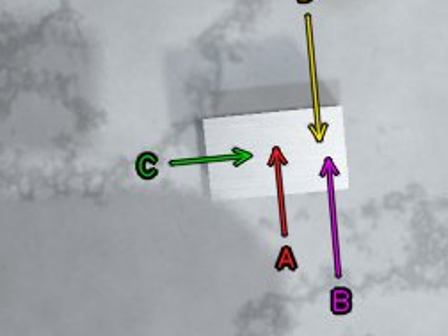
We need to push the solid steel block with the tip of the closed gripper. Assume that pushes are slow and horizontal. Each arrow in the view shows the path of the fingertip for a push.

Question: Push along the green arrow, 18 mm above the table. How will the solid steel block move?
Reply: It slides along with almost no turn.
